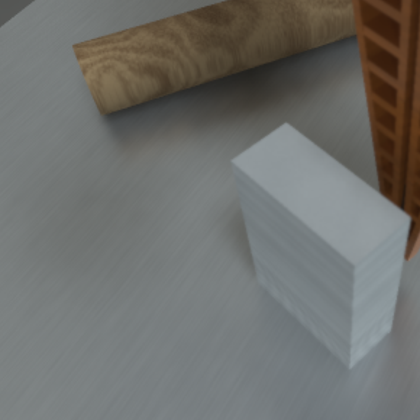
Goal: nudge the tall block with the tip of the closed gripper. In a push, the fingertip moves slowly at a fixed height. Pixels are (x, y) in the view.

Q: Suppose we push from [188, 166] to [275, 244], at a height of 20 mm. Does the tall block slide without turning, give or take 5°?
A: Yes.
